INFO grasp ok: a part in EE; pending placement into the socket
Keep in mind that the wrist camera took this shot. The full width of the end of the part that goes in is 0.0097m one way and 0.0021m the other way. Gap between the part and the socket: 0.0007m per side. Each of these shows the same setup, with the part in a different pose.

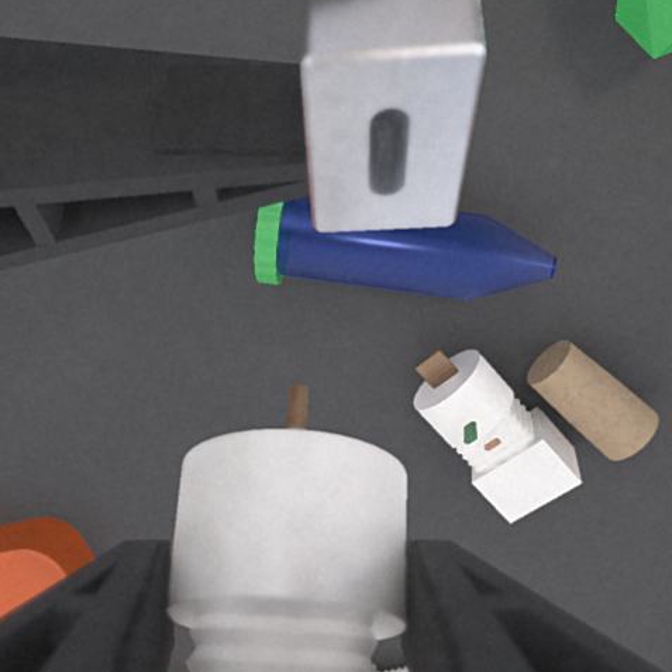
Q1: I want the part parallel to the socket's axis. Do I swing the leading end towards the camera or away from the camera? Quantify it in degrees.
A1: 0.7 degrees towards
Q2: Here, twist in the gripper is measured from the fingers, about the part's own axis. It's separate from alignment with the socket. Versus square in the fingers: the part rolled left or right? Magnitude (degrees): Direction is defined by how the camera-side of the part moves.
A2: 0.0 degrees
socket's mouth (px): (388, 154)
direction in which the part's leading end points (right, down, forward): [0.06, -0.93, 0.37]

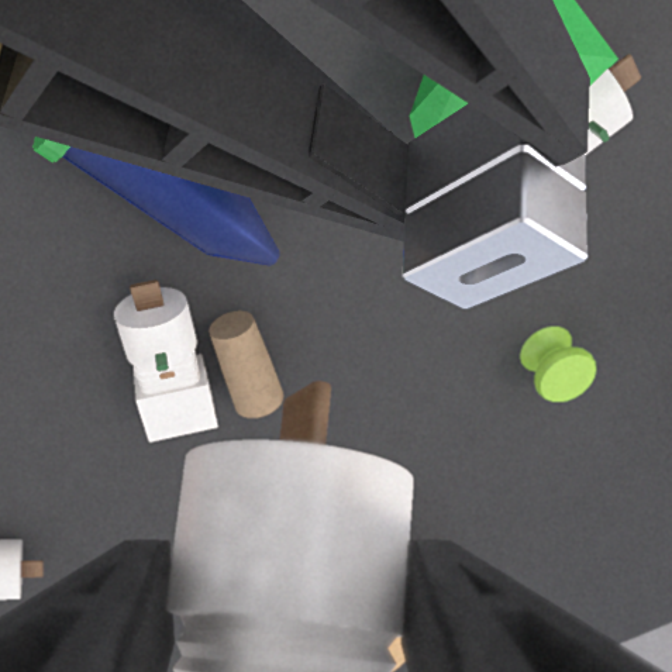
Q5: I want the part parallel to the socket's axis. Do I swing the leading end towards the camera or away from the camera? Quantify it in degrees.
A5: 1.7 degrees away
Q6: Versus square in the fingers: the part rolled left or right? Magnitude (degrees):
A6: 24.1 degrees right
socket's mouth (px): (491, 269)
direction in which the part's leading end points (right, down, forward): [0.10, -0.97, 0.23]

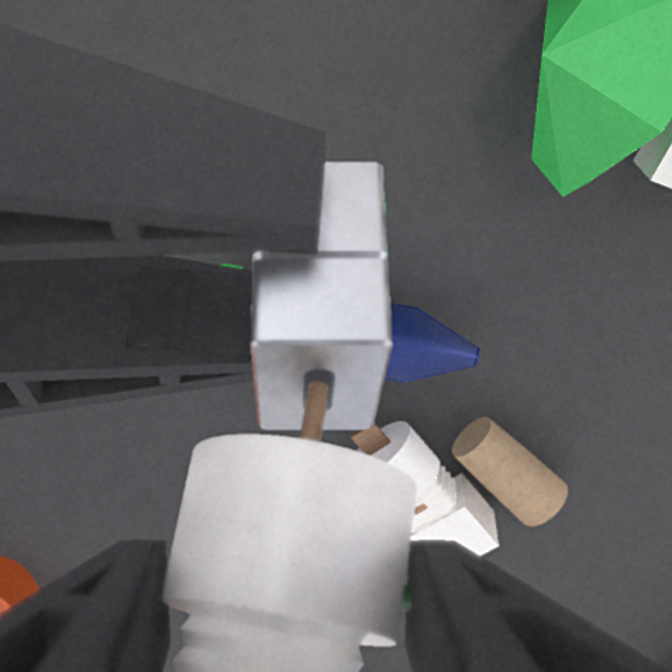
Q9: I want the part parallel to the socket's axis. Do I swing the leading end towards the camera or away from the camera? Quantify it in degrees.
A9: 5.0 degrees away
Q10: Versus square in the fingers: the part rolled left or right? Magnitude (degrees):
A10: 0.5 degrees left
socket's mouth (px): (318, 391)
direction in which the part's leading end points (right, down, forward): [0.18, -0.95, 0.27]

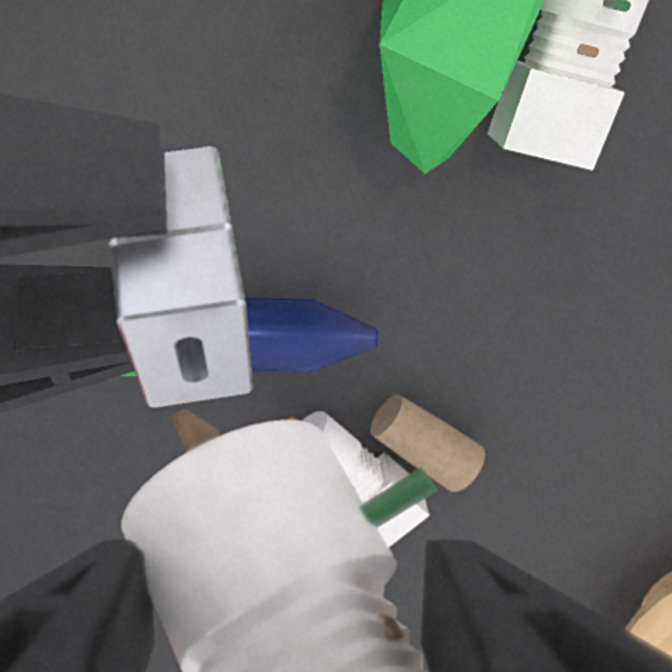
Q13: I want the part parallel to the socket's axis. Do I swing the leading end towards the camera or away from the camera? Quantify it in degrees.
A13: 3.4 degrees towards
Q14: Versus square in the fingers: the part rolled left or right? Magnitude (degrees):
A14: 23.7 degrees left
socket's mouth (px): (191, 360)
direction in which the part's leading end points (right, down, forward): [-0.43, -0.81, 0.39]

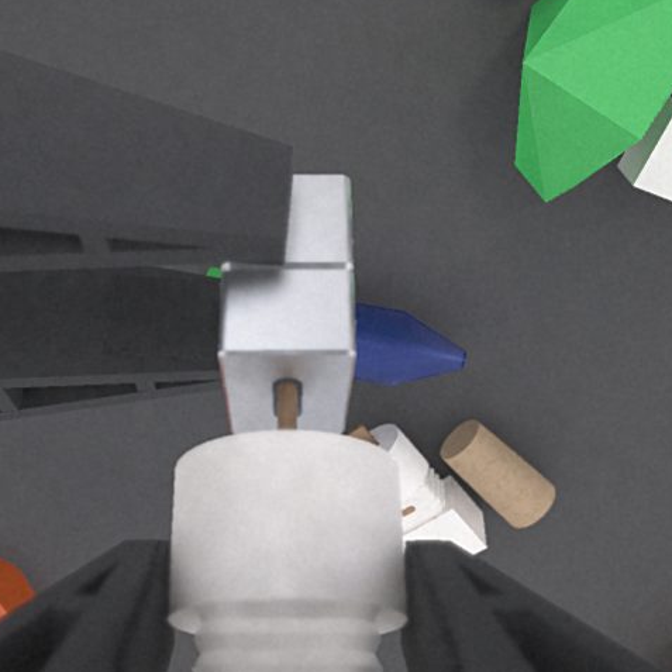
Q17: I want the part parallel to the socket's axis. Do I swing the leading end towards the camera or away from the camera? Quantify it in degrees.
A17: 0.0 degrees
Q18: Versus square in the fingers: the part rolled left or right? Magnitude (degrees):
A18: 0.0 degrees
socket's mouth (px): (287, 399)
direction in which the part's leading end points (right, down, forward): [0.00, -0.93, 0.36]

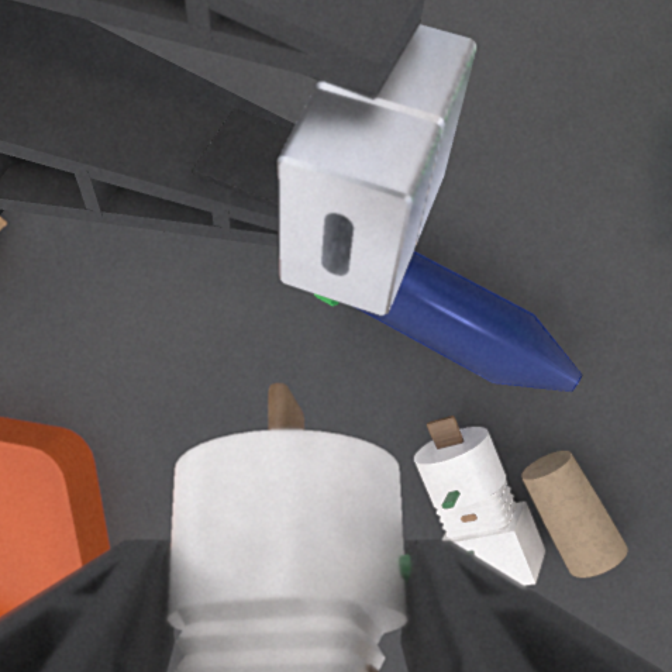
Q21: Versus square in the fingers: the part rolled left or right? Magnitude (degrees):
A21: 15.1 degrees left
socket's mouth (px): (337, 245)
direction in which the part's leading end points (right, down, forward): [0.00, -0.93, 0.36]

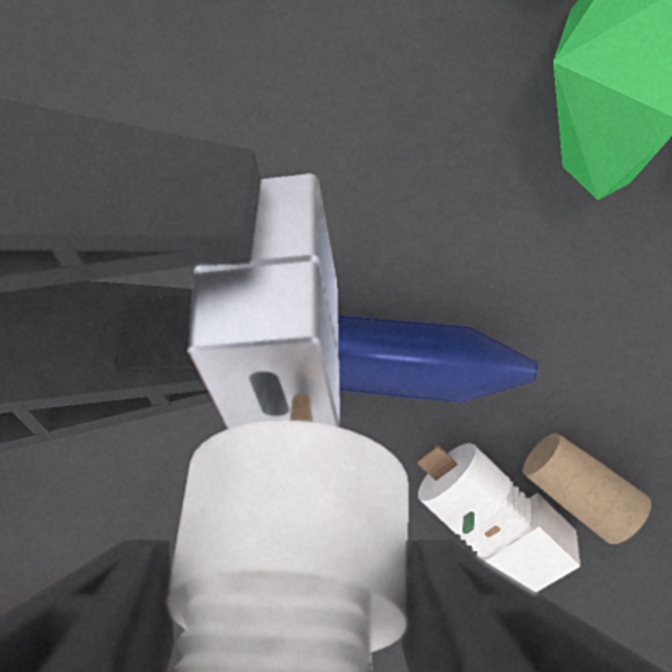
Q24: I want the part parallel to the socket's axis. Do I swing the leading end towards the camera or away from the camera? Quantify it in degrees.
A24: 6.5 degrees towards
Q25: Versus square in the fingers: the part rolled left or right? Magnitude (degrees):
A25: 6.1 degrees left
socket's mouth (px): (270, 394)
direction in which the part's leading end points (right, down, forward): [0.09, -0.85, 0.51]
